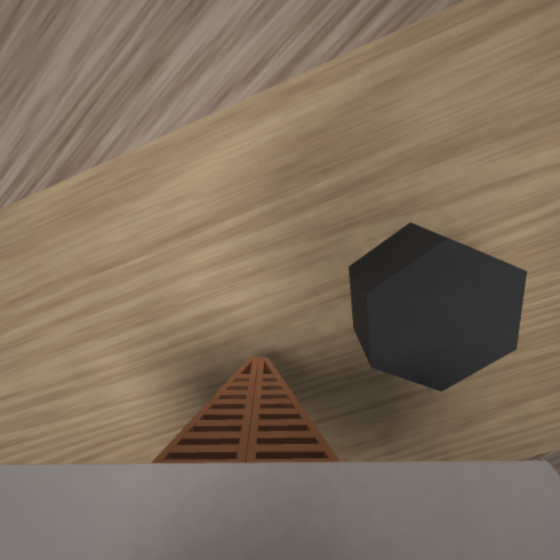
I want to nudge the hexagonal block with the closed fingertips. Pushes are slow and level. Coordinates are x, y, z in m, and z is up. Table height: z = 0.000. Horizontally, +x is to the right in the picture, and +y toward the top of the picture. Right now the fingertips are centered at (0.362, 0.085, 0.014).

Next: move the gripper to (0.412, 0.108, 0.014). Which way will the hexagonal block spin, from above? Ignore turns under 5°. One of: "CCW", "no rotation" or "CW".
no rotation

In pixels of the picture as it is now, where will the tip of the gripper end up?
(382, 319)

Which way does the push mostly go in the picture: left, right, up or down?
right

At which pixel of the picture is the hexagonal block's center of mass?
(425, 304)

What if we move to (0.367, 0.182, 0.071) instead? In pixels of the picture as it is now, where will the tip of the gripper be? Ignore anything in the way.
(249, 45)

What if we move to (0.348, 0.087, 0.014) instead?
(226, 363)
